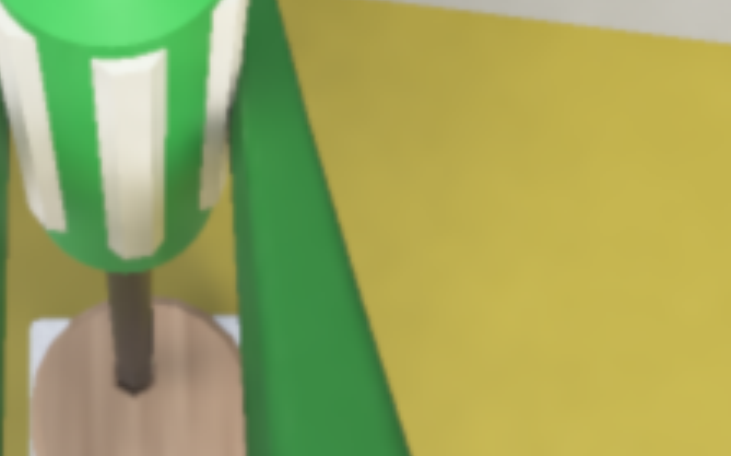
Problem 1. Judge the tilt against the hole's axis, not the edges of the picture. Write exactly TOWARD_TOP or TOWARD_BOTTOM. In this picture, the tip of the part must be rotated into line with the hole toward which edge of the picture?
TOWARD_BOTTOM

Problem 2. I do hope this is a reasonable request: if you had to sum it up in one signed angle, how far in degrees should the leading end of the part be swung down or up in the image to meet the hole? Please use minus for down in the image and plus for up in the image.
-2.0°
